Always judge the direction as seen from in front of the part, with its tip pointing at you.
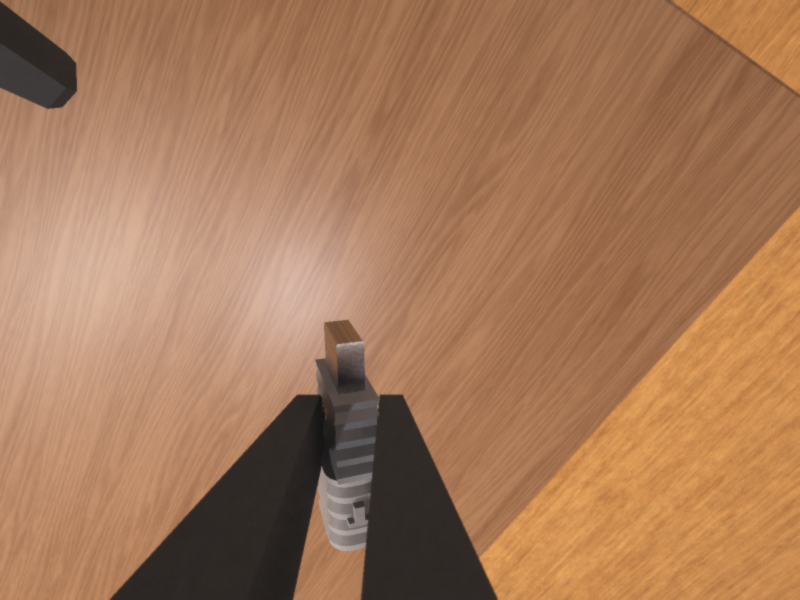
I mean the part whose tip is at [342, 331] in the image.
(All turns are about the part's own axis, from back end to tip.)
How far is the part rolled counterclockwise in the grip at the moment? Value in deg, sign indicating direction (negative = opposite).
18
